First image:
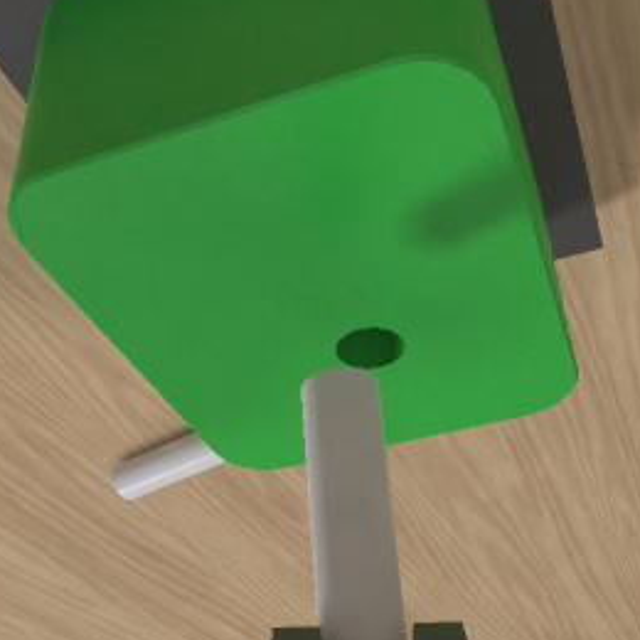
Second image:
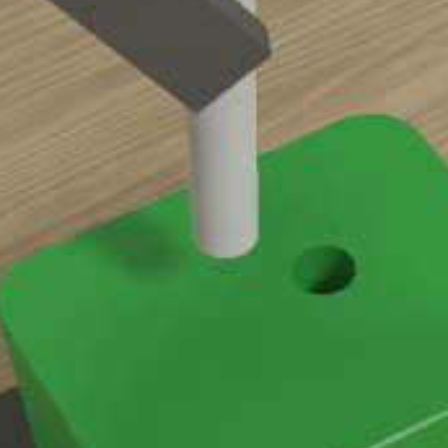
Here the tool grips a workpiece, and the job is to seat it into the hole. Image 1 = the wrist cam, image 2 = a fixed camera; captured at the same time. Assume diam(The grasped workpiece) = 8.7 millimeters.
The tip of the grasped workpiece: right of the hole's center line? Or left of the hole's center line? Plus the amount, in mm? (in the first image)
left, 4.0 mm
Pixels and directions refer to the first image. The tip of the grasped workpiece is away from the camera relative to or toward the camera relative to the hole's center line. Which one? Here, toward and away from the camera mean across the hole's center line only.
toward
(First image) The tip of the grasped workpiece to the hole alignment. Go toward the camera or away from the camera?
away
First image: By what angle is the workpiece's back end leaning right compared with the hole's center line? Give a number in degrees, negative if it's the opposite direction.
1.6
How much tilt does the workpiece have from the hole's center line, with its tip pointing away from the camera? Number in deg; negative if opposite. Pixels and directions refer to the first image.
-4.9
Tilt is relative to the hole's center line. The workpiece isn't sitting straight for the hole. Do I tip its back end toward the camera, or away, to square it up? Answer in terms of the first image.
Toward
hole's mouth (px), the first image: [370, 348]
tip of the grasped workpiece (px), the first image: [340, 387]
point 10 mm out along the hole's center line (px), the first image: [375, 413]
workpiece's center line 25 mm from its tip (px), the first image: [359, 606]
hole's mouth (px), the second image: [324, 269]
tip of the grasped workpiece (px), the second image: [224, 234]
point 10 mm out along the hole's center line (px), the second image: [319, 218]
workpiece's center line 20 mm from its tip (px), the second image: [220, 112]
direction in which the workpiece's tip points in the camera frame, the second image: [-0.05, 0.54, 0.84]
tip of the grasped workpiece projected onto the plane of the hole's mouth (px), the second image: [236, 310]
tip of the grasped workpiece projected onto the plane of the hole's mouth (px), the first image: [334, 285]
